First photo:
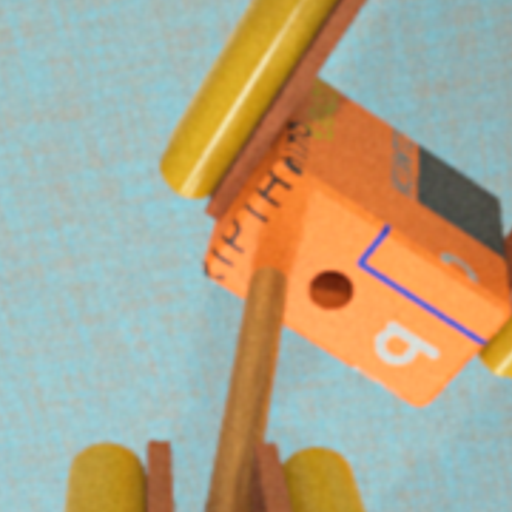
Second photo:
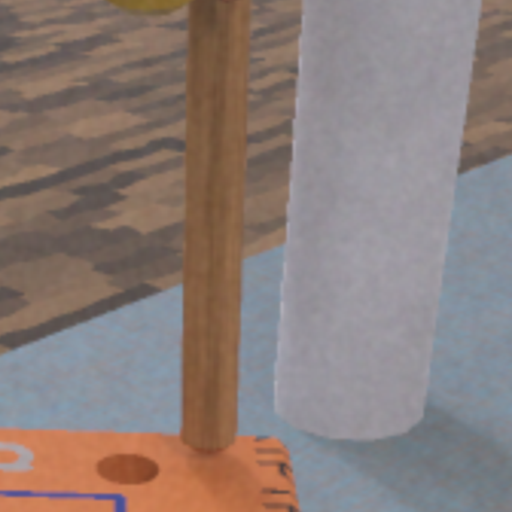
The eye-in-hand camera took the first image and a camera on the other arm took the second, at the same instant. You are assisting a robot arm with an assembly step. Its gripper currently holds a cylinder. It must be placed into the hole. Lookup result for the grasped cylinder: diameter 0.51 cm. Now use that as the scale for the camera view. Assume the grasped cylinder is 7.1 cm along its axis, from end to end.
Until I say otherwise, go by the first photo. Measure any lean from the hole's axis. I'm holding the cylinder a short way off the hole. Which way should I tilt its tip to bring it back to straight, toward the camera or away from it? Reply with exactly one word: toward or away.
away
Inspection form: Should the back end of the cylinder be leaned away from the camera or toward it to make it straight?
The back end should be leaned 5° toward the camera.
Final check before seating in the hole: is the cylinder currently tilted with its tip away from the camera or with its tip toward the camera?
It is tilted with its tip 5° toward the camera.
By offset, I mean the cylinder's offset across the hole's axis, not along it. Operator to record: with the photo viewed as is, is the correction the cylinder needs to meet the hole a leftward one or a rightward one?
Rightward
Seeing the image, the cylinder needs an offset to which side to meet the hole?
The right
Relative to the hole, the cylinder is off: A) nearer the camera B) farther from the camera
A
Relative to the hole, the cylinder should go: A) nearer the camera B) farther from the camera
B
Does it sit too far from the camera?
No.
